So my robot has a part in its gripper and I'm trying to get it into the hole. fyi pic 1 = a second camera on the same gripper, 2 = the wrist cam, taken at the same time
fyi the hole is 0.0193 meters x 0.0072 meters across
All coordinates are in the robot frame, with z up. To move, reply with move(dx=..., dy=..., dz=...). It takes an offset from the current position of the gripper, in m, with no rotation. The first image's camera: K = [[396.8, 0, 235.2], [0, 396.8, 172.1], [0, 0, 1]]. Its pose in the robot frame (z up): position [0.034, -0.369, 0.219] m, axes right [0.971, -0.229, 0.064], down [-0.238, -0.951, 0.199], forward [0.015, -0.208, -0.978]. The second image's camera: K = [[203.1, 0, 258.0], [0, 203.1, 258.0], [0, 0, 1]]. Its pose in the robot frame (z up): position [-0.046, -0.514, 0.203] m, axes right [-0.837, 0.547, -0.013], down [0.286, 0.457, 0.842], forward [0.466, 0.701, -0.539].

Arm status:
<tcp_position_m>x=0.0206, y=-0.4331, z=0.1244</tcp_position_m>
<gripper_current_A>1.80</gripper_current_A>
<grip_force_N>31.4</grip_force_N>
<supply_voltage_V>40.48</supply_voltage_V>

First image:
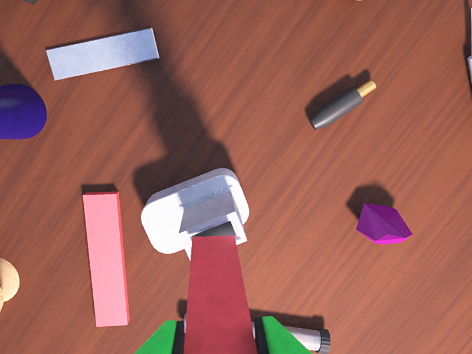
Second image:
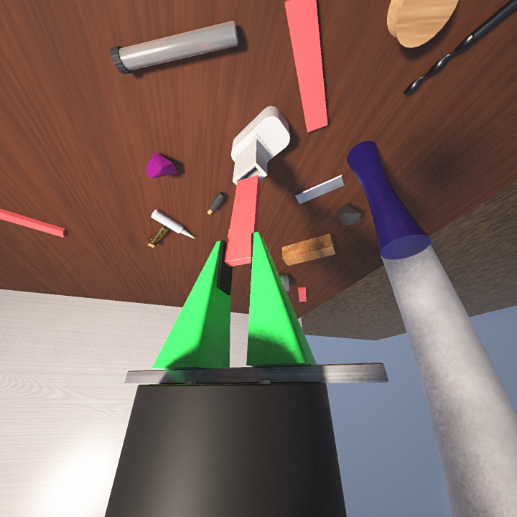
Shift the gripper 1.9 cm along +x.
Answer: move(dx=0.0190, dy=0.0000, dz=0.0000)
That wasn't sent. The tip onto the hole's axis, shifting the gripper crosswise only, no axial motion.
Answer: move(dx=-0.0001, dy=0.0007, dz=0.0000)
